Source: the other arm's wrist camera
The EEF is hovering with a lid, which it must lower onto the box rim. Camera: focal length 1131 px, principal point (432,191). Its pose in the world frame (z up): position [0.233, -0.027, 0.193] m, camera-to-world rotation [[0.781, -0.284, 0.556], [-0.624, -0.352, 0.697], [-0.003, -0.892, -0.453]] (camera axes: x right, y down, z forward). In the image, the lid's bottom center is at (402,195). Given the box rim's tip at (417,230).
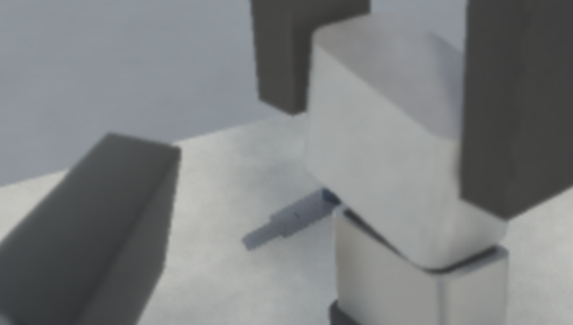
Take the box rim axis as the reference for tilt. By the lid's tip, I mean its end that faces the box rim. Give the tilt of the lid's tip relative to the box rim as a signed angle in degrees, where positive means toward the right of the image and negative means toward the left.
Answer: -7°
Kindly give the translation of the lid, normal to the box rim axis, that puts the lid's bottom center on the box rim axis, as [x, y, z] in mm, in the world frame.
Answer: [-0.9, -5.1, 0.0]
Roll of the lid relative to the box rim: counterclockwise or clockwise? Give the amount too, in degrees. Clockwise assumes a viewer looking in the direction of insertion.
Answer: 2° counterclockwise
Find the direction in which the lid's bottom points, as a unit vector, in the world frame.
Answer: [0.00, 0.22, -0.98]
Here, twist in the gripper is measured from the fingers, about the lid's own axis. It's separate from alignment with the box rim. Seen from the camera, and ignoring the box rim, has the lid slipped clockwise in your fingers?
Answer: Yes
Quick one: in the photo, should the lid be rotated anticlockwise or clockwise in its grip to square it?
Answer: It should be rotated anticlockwise in its grip.
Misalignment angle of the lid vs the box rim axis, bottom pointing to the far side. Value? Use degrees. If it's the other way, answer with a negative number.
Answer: 10
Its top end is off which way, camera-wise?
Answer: Toward the camera.
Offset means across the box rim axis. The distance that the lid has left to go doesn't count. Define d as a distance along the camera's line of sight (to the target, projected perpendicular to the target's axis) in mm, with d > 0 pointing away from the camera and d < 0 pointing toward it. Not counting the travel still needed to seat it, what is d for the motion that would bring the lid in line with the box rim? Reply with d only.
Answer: -4.6
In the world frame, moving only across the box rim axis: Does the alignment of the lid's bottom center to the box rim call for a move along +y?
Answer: No
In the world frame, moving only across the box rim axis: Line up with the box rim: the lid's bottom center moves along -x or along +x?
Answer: -x
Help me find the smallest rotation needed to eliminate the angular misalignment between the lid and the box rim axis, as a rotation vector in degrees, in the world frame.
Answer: [-13, 0, 0]
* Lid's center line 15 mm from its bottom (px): (413,118)
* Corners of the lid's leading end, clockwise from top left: (292,157), (381,126), (517,235), (426,277)
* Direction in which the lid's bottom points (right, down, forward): [-0.13, 0.79, 0.60]
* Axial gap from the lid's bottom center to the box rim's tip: 3.9 mm
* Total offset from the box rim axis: 5.2 mm
